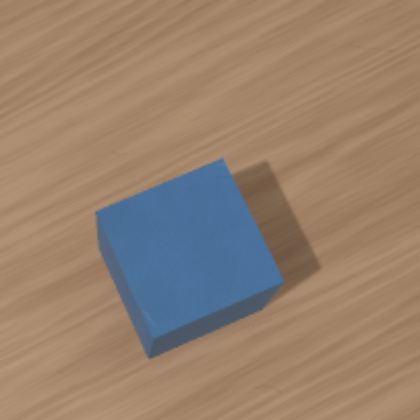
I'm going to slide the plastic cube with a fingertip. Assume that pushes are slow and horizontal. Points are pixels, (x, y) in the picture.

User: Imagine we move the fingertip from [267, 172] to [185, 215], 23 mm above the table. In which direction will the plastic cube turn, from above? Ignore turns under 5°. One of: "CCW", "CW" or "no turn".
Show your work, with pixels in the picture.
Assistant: In the picture, it goes mostly left.
The center of mass is at [183, 263].
The push's line passes above the center of mass.
Pushing left, above the center of mass, turns it counterclockwise.
Answer: CCW
